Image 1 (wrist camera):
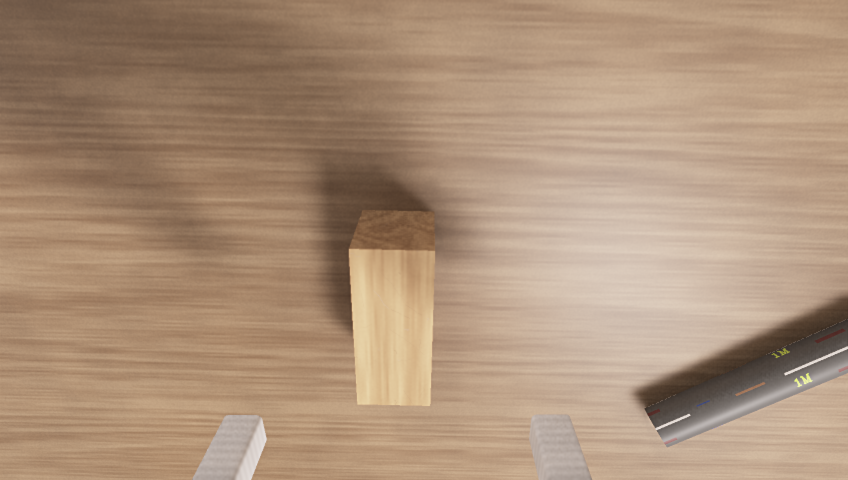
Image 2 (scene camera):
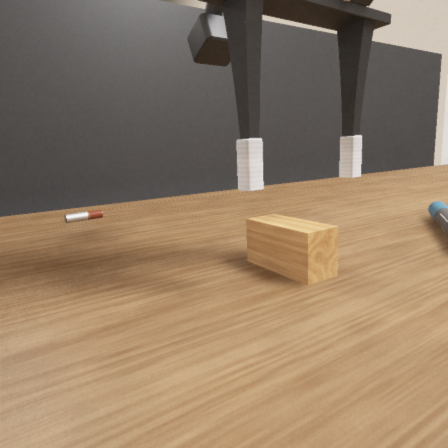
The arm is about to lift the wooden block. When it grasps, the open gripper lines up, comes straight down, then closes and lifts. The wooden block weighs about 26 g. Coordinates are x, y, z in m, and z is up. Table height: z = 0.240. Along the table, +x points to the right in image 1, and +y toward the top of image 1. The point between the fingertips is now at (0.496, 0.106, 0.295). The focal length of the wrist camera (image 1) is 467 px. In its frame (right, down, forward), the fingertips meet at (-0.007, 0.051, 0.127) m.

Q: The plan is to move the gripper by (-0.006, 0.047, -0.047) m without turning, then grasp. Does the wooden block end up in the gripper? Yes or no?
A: No

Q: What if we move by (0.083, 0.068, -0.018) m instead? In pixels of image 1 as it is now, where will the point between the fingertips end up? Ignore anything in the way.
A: (737, 165)
